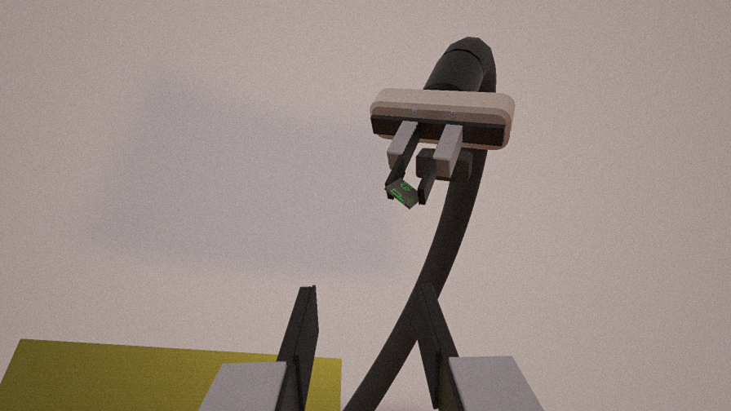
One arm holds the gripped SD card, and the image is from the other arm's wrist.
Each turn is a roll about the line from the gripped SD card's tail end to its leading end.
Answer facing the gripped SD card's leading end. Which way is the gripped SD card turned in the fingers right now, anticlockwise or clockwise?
Clockwise
